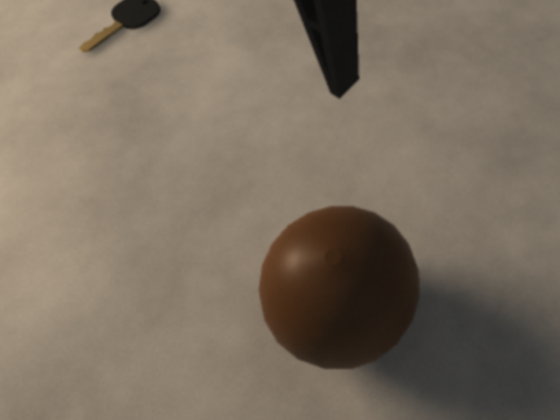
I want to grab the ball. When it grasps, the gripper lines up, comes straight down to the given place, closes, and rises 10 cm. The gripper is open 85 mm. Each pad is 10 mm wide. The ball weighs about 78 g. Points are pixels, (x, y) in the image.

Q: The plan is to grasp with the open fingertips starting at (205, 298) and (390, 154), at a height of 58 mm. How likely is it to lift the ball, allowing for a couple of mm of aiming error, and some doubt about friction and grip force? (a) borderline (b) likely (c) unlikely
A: c
